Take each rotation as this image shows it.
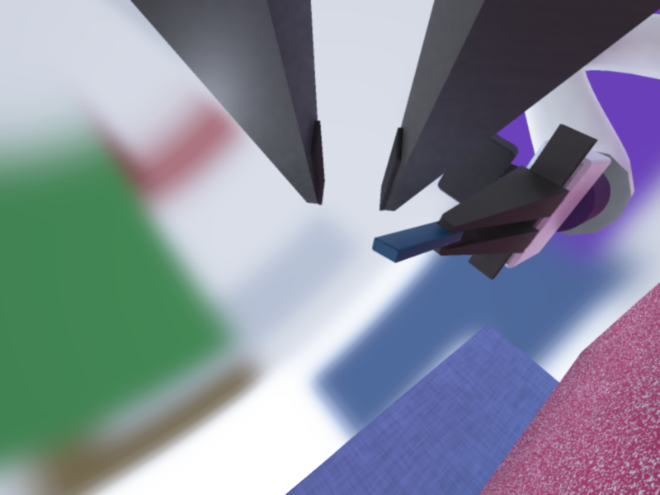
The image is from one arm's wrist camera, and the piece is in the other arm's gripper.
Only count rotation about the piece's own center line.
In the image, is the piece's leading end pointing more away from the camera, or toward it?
Toward

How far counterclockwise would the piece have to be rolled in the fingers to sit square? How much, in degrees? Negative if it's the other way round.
-12

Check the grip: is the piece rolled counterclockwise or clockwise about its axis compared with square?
Counterclockwise
